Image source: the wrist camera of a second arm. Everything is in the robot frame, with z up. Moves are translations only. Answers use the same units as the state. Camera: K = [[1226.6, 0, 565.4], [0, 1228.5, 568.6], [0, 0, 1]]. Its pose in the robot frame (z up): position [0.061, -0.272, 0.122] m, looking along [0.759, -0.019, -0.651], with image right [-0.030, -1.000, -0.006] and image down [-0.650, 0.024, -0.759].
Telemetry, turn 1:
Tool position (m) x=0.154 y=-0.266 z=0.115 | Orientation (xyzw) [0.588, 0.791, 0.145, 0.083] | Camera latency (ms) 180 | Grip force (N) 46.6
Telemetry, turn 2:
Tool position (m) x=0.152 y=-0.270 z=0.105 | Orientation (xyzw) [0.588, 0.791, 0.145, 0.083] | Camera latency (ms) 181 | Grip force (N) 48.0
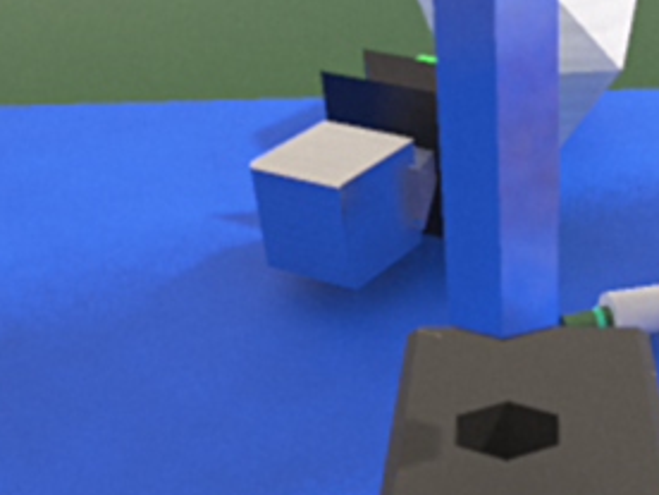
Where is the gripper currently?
x=0.152 y=-0.270 z=0.105

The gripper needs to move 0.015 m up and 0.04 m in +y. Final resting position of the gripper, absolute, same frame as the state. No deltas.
x=0.152 y=-0.230 z=0.120

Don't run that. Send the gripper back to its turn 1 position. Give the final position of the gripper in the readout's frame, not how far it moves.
x=0.154 y=-0.266 z=0.115

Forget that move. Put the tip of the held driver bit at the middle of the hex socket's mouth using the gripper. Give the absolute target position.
x=0.151 y=-0.270 z=0.095
